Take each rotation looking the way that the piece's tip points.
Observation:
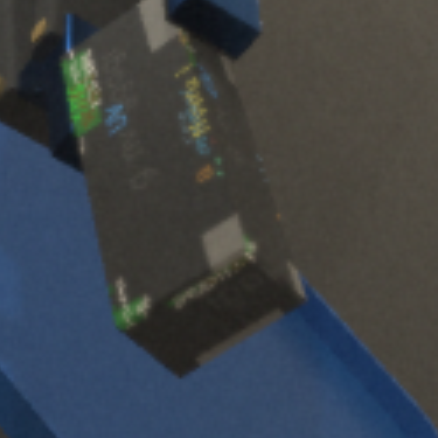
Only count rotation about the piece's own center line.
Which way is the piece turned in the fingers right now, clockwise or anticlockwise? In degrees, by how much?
Anticlockwise, 17.1 degrees
